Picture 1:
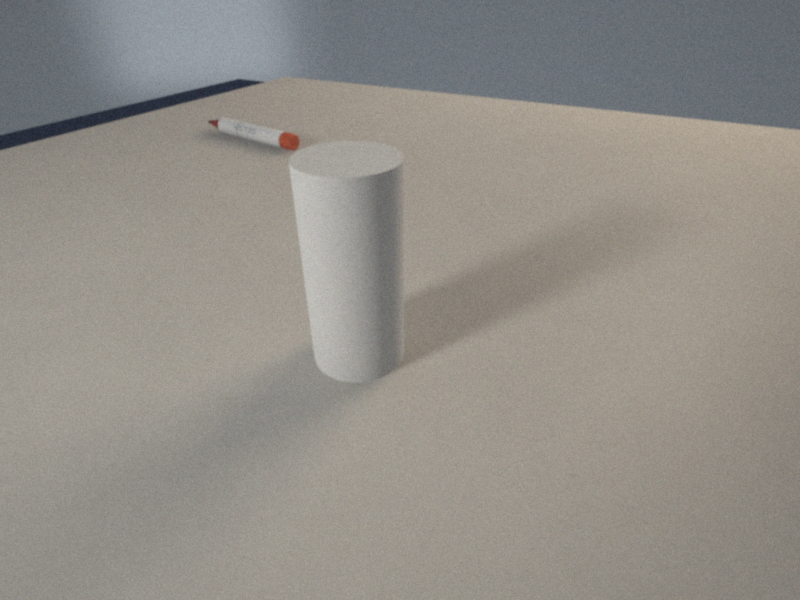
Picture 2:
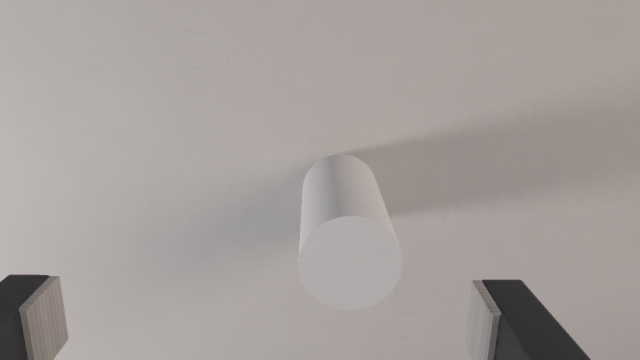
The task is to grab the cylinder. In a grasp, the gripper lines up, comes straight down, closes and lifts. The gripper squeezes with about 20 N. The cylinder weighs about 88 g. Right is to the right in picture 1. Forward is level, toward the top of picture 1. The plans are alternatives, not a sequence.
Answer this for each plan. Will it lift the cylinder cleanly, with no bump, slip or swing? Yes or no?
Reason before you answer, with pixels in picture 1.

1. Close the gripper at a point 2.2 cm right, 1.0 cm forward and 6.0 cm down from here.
Open fingertips: [179, 144] and [440, 112]
Their height above the table: 9.0 cm
Way in: clear.
Between the pads: nothing. They close 0.5 cm short of it.
Answer: No

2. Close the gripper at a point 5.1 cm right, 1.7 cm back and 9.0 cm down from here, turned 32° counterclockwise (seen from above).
Open fingertips: [313, 305] and [466, 193]
Their height above the table: 5.9 cm
Way in: clear.
The fingers overlap it by 2.5 cm from their tips.
They meet a corner or a slope.
That's too steep for friction to hold.
Answer: No

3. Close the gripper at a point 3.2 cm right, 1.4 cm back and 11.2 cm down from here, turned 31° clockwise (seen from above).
Open fingertips: [230, 278] and [483, 291]
Their height above the table: 3.8 cm
Way in: clear.
The fingers overlap it by 4.7 cm from their tips.
Width at the pads: 3.7 cm
Once gripped, the pads press on it head-on.
Weight: about 88 g
Center of mass: [353, 266], 0.6 cm horizontally from the middle of where it's gripped
The pads can hold that.
Answer: Yes

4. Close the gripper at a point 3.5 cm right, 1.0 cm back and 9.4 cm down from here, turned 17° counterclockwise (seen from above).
Open fingertips: [237, 284] and [450, 201]
Their height above the table: 5.6 cm
Way in: clear.
The fingers overlap it by 2.9 cm from their tips.
Width at the pads: 3.7 cm
Once gripped, the pads press on it head-on.
Weight: about 88 g
Center of mass: [353, 266], 0.3 cm horizontally from the middle of where it's gripped
The pads can hold that.
Answer: Yes

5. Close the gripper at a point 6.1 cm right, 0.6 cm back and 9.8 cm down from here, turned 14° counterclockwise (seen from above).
Open fingertips: [321, 289] and [513, 210]
Their height above the table: 5.1 cm
Way in: clear.
The fingers overlap it by 3.3 cm from their tips.
They meet a corner or a slope.
That's too steep for friction to hold.
Answer: No

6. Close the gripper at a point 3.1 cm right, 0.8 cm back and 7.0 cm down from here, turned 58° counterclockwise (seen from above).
Open fingertips: [311, 234] and [369, 131]
Their height above the table: 8.0 cm
Way in: clear.
The fingers overlap it by 0.5 cm from their tips.
Width at the pads: 3.8 cm
Once gripped, the pads press on it head-on.
Weight: about 88 g
Center of mass: [353, 266], 0.1 cm horizontally from the middle of where it's gripped
The pads can hold that.
Answer: Yes

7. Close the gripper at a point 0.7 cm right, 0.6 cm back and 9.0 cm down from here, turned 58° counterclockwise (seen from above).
Open fingertips: [234, 295] and [317, 176]
Their height above the table: 6.0 cm
Way in: clear.
The fingers overlap it by 2.5 cm from their tips.
They meet a corner or a slope.
That's too steep for friction to hold.
Answer: No

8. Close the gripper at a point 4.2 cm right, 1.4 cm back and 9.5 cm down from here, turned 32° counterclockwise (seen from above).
Open fingertips: [286, 312] and [444, 200]
Their height above the table: 5.5 cm
Way in: clear.
The fingers overlap it by 3.0 cm from their tips.
Width at the pads: 3.7 cm
Once gripped, the pads press on it about 15° from head-on.
Weight: about 88 g
Center of mass: [353, 266], 1.3 cm horizontally from the middle of where it's gripped
The pads can hold that.
Answer: Yes
